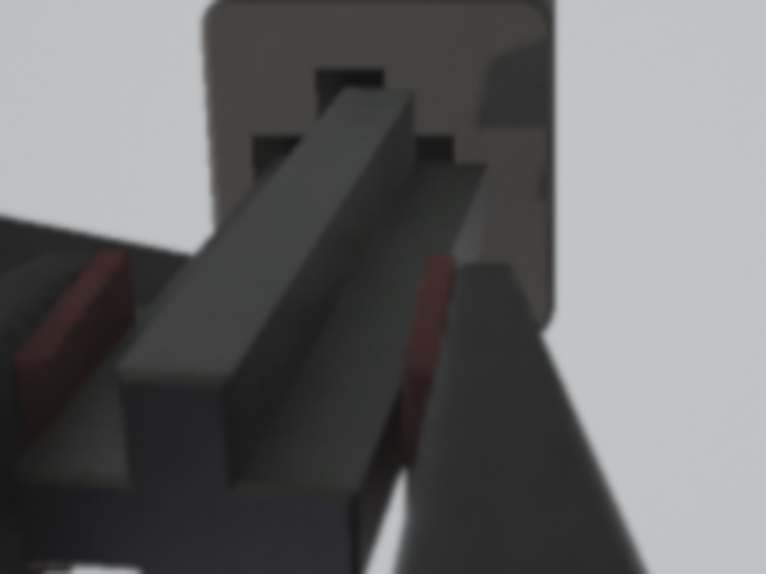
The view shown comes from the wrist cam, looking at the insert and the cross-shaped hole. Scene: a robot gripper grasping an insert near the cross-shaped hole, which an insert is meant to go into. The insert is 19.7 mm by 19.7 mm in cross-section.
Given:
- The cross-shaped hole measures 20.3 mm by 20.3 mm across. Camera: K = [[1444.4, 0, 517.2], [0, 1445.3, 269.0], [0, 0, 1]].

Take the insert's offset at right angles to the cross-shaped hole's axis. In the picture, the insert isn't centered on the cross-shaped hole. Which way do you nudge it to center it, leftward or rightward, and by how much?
Leftward, 4.2 mm
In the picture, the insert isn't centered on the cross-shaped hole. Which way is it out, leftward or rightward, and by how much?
Rightward, 4.2 mm
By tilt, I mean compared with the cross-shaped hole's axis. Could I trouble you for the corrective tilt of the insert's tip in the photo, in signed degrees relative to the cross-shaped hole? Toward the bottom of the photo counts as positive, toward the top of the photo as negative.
+7°
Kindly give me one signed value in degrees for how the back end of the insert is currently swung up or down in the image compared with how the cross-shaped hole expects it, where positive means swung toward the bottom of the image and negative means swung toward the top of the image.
+7°
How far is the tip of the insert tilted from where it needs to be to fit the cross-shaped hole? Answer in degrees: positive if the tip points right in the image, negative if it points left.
+4°
